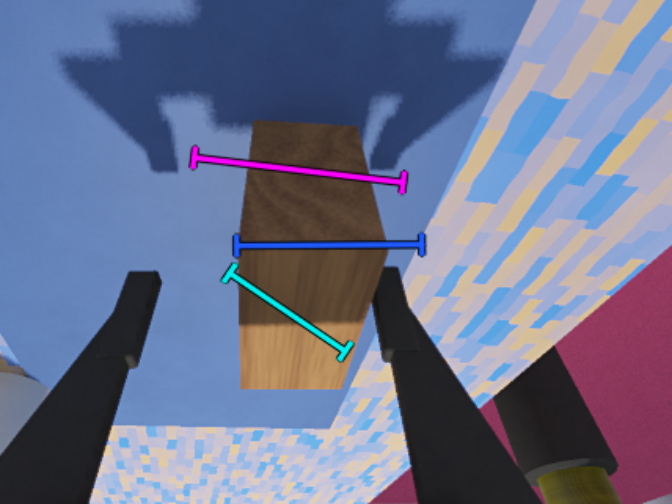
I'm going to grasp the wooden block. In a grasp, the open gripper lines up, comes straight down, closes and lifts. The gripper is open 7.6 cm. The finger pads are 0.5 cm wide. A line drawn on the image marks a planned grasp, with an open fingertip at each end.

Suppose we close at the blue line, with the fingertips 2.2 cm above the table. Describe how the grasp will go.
It's held firmly, and lifts cleanly.
